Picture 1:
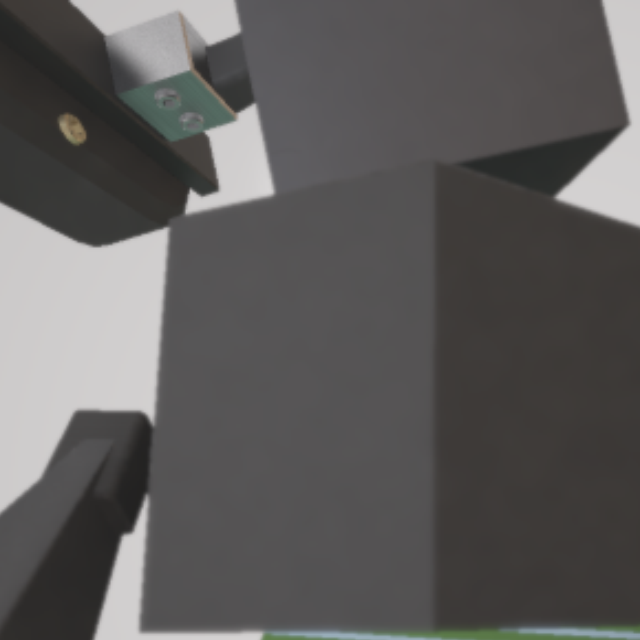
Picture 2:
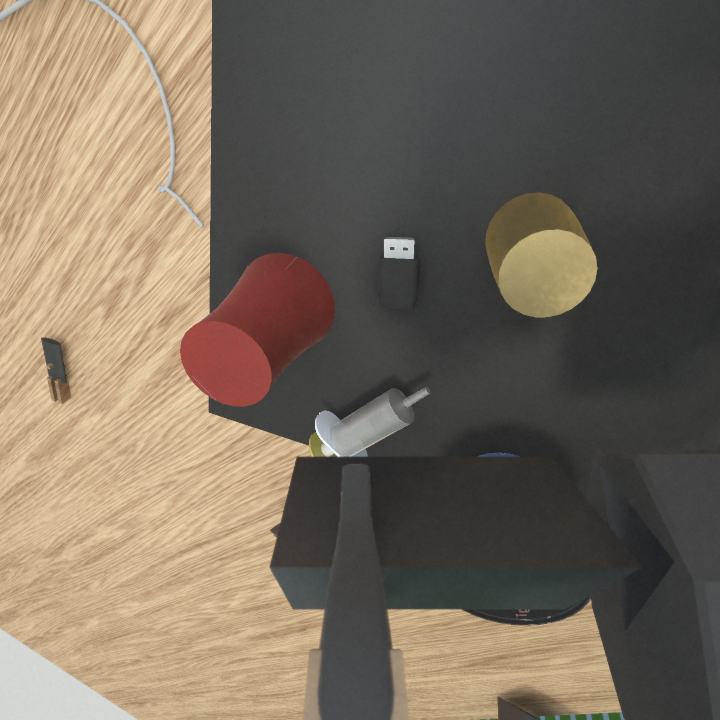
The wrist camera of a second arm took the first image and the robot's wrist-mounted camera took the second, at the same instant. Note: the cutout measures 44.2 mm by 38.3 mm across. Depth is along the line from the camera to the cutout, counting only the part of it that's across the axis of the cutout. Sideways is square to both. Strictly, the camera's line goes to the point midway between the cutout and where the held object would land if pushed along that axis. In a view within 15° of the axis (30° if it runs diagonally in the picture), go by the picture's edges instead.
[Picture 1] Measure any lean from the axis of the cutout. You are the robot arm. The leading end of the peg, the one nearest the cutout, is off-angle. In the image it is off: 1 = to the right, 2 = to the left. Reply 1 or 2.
1

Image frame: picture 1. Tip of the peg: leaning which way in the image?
Right

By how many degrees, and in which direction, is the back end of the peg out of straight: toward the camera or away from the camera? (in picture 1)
6°, toward the camera

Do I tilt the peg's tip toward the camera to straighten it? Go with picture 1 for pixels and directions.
Yes.

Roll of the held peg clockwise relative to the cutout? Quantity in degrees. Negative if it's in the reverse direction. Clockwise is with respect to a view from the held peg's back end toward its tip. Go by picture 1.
7
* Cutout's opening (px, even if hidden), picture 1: (441, 283)
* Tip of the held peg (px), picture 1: (460, 212)
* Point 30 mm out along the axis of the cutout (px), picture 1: (441, 86)
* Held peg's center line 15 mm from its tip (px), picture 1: (437, 109)
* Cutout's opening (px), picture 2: (628, 548)
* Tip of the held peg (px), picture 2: (580, 540)
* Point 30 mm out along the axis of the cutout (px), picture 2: (505, 543)
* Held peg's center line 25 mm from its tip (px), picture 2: (487, 540)
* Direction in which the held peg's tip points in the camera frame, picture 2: [1.00, 0.00, 0.00]
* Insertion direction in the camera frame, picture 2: [0.97, -0.05, -0.23]
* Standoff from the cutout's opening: 10.6 mm
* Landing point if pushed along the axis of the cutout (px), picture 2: (624, 541)
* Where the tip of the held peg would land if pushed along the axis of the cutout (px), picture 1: (460, 284)

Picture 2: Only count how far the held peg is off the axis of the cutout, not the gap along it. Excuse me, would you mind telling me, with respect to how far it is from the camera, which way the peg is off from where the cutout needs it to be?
Too far from the camera

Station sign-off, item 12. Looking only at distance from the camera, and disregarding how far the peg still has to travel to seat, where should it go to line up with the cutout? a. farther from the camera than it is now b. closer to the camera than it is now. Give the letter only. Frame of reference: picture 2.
b
